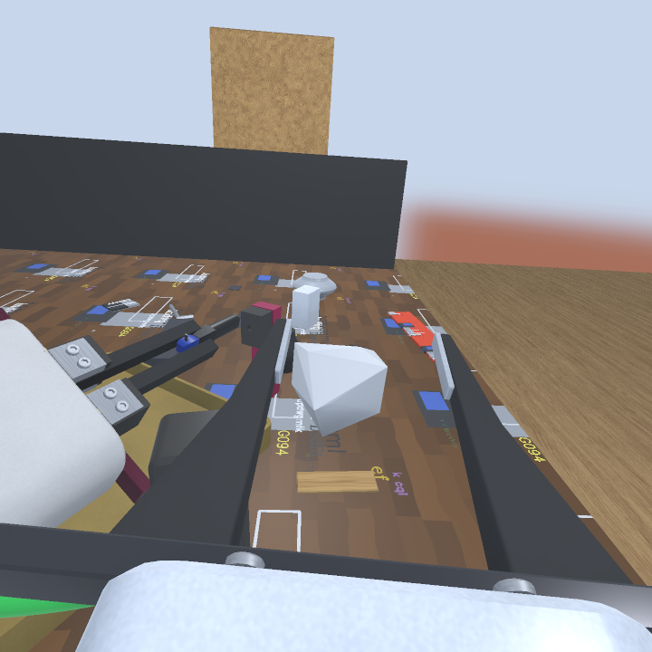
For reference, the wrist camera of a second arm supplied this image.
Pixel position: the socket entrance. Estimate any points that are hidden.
(248, 327)

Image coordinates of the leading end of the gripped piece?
(239, 318)

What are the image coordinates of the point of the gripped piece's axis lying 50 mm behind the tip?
(183, 346)

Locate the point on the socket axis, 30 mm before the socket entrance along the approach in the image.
(219, 342)

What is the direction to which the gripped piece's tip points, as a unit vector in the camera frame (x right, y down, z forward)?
[0.46, -0.33, 0.82]

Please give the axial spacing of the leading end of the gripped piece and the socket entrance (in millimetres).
9 mm

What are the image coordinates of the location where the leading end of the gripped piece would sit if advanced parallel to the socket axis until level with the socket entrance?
(247, 315)

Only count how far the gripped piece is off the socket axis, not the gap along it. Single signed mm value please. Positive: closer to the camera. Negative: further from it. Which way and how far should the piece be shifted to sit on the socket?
-4

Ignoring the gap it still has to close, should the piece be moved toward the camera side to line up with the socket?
No

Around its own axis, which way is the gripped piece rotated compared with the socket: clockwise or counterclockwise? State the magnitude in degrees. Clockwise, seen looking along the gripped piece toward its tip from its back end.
Unclear from this view: probably between 39° clockwise and 13° counterclockwise. A closer look or another angle would help.

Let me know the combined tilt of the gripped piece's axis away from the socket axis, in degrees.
2°
